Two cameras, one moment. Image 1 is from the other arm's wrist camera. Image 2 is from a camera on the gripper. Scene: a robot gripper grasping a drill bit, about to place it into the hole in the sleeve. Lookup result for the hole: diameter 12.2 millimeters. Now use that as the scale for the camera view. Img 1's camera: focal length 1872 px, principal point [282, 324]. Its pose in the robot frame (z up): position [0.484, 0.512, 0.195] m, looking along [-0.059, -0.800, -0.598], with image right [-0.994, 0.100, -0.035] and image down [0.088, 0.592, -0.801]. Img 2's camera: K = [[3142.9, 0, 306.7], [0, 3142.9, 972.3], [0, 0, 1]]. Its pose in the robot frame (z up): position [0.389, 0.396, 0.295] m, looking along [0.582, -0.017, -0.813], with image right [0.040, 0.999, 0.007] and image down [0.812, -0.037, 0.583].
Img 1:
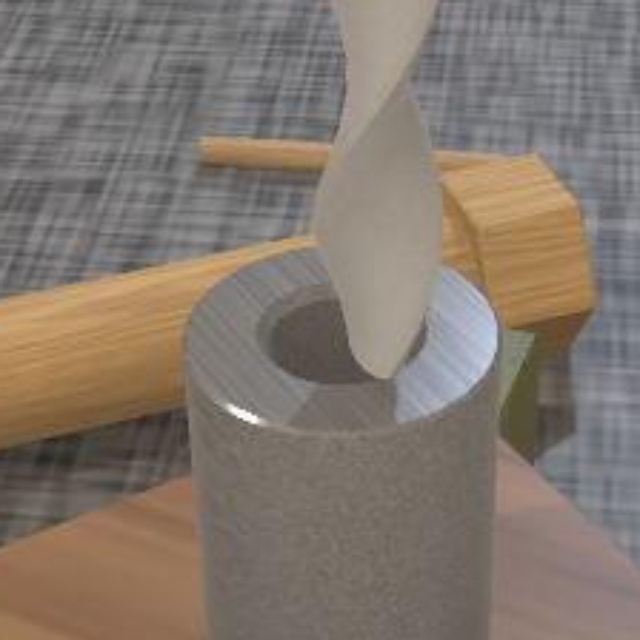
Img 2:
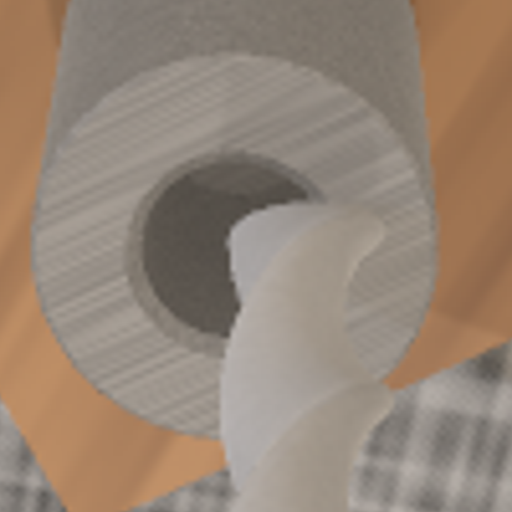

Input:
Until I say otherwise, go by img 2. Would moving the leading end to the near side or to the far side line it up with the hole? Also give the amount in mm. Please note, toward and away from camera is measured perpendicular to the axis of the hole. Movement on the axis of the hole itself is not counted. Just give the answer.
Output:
3 mm to the far side
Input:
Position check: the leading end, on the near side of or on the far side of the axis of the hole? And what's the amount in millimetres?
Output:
3 mm to the near side
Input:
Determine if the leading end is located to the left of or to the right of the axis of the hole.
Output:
right
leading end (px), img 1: [376, 340]
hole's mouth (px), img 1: [341, 331]
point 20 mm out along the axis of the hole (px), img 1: [337, 123]
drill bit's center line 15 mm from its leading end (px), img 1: [377, 182]
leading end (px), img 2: [307, 235]
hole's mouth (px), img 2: [234, 257]
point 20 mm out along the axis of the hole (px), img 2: [230, 390]
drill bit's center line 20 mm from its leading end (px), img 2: [307, 365]
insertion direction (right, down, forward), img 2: [-0.01, -0.58, 0.81]
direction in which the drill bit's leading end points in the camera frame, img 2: [0.00, -0.58, 0.82]
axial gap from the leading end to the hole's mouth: 2 mm
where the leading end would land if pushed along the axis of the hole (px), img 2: [306, 221]
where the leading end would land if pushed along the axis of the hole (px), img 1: [377, 363]
